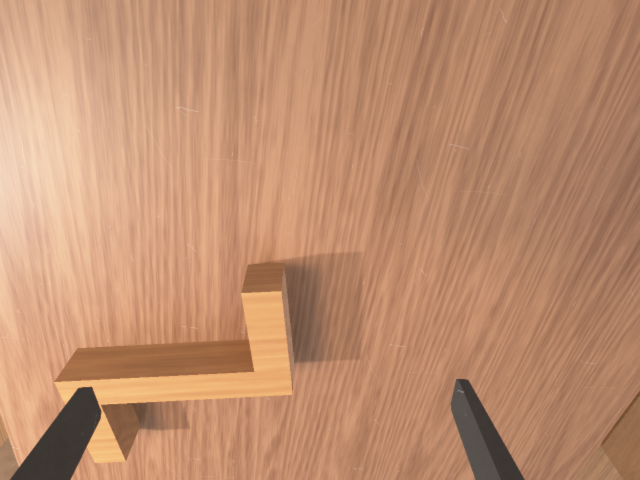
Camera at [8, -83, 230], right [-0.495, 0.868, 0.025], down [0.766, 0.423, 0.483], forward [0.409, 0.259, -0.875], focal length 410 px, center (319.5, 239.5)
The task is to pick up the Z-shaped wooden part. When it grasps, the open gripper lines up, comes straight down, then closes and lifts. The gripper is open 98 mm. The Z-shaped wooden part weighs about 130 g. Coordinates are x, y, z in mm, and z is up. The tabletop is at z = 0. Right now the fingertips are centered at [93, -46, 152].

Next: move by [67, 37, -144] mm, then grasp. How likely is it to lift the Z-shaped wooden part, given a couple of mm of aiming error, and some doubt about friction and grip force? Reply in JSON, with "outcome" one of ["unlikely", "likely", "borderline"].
{"outcome": "likely"}
